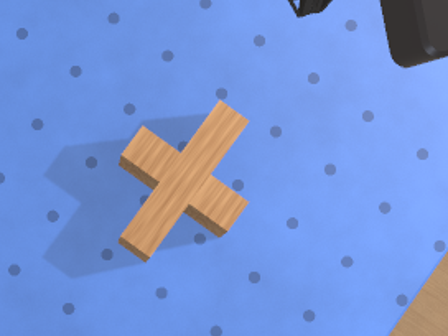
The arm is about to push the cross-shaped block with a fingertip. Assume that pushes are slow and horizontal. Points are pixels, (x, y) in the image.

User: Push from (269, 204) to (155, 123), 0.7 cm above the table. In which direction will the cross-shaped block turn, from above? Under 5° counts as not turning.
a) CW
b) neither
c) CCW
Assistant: c
